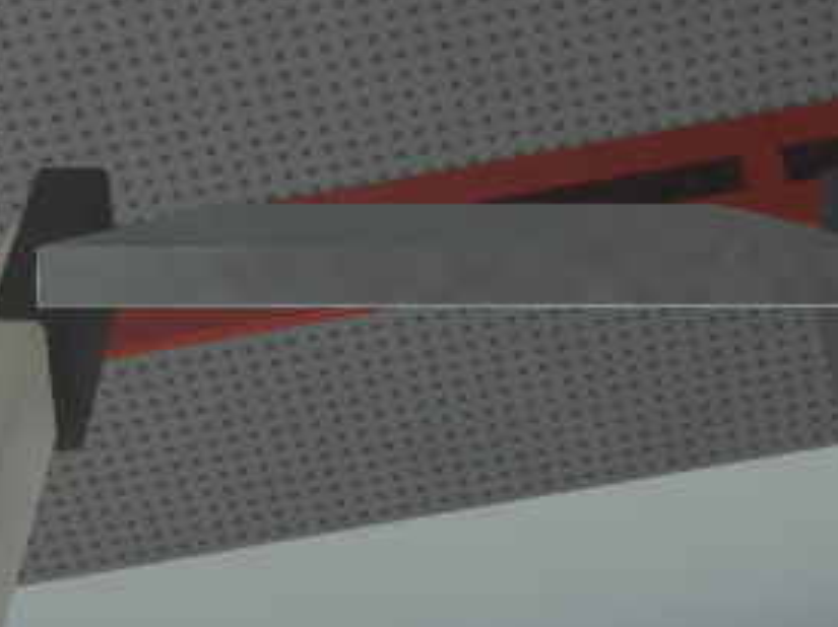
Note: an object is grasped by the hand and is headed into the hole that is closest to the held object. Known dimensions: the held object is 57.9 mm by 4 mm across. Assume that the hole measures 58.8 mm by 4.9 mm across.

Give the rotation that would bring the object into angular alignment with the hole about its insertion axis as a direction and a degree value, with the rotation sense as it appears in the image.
anticlockwise 10 deg
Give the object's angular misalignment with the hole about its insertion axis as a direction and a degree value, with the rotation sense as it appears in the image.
clockwise 10 deg
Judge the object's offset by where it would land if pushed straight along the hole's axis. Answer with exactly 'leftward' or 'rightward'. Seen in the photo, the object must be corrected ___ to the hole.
rightward
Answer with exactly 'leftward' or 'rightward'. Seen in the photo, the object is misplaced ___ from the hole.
leftward
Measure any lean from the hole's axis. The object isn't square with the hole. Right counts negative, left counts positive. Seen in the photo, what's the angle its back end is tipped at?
-5°
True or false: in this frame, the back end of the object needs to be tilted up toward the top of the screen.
True
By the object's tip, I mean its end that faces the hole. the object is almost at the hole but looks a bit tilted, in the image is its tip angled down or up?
its tip is angled up.
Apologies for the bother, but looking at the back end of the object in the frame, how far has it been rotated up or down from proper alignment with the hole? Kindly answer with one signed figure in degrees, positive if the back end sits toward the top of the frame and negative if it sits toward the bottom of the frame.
-2°
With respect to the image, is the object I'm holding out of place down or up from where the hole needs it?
down
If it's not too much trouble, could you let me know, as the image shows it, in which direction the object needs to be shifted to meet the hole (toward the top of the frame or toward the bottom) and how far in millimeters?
Toward the top of the frame, 1.4 mm
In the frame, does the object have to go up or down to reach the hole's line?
It has to go up in the frame.
